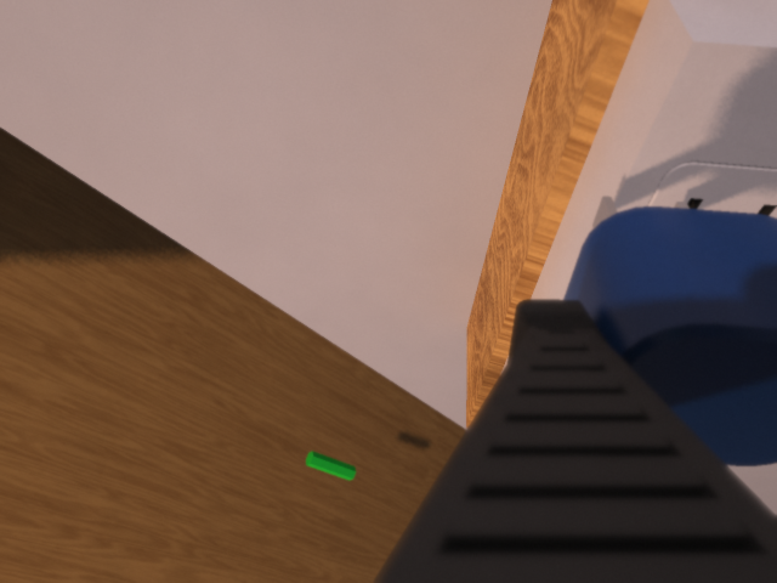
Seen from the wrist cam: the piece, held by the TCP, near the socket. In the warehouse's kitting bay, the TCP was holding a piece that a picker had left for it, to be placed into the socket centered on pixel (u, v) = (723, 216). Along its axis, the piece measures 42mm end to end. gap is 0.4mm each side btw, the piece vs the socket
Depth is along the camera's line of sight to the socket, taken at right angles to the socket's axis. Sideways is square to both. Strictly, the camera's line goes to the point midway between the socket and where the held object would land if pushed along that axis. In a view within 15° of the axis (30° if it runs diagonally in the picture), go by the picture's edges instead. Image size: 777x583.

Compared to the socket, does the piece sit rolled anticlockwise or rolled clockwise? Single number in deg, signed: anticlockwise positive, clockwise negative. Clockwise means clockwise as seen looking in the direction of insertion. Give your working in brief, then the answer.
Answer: Across its leading end, its midline runs from (596, 209) to (677, 215)
Matched to the socket, that would run from (597, 208) to (677, 216)
So it's rolled about 1° anticlockwise
So: 1
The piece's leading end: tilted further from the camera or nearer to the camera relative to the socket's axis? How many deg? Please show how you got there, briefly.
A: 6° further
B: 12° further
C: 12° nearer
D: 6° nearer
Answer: If it were straight, the piece would be seen about 45° from end-on
It's seen about 39° from end-on
Its back end leans 45 - 39 = 6° nearer to the camera, so its leading end points further from the camera
So: A
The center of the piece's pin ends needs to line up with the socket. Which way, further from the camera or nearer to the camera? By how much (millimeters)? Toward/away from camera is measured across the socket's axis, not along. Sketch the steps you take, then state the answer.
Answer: Leading end at (637, 212), socket at (723, 216)
Gap along the axis ≈ 1.9 mm
Pushed straight in, it lands at (635, 205)
Its miss has a component of 38.9 px nearer to the camera
Scale that way ≈ 3.8 px/mm
Offset = 38.9 / 3.8 = 10.2 mm
So: Further, 10.2 mm
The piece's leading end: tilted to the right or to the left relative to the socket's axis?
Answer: Left
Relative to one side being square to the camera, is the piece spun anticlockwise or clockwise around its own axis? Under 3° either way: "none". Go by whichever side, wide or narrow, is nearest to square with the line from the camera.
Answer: Clockwise
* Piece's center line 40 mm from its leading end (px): (720, 398)
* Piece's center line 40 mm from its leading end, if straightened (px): (700, 420)
